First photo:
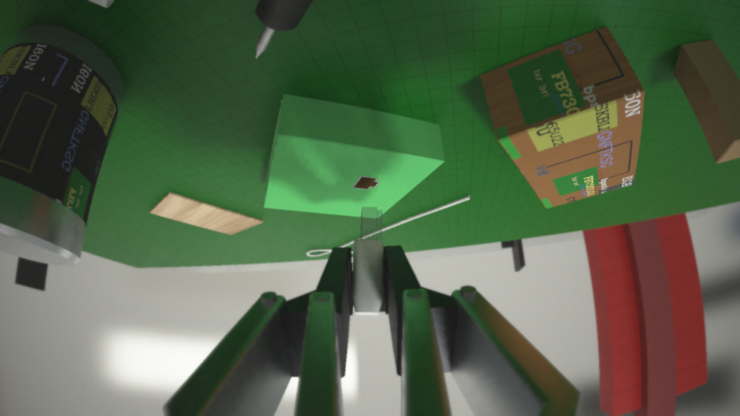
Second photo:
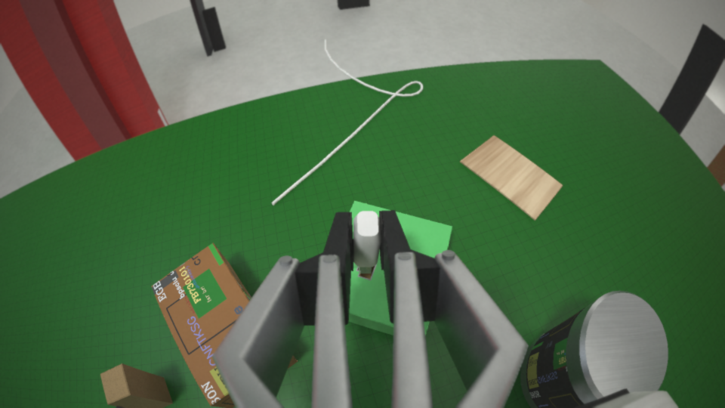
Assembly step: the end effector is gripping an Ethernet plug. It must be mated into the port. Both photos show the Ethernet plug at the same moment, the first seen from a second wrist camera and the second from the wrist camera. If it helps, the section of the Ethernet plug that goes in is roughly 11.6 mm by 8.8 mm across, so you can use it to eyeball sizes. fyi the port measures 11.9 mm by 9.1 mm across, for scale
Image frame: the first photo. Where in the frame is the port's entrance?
(364, 183)
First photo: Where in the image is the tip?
(369, 211)
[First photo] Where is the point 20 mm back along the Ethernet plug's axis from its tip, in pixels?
(368, 256)
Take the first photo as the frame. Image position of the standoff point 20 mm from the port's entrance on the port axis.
(365, 224)
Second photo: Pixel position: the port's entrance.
(367, 268)
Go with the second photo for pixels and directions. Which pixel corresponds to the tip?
(364, 263)
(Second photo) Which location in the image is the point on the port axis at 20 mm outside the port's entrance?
(367, 253)
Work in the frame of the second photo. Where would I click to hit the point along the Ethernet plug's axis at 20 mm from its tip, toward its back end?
(365, 247)
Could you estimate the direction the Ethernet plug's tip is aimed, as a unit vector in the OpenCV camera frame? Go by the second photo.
[-0.03, 0.56, 0.83]
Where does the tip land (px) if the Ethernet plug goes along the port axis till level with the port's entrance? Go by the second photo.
(365, 275)
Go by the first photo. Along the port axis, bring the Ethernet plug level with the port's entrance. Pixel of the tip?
(368, 178)
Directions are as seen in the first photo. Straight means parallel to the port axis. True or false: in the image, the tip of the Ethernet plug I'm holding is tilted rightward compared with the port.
True
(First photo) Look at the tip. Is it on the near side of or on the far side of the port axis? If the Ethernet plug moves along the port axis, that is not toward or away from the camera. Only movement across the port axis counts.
Near side
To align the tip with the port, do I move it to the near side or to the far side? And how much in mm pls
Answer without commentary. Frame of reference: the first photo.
4 mm to the far side
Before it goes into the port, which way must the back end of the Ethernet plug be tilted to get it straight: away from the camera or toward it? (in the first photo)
The back end must be tilted 2° away from the camera.
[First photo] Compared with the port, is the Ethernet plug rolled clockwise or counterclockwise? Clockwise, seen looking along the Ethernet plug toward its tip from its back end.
Counterclockwise
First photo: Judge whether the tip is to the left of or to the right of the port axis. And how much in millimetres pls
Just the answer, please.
2 mm right
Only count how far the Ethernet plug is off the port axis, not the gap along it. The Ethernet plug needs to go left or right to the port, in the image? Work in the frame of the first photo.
Left
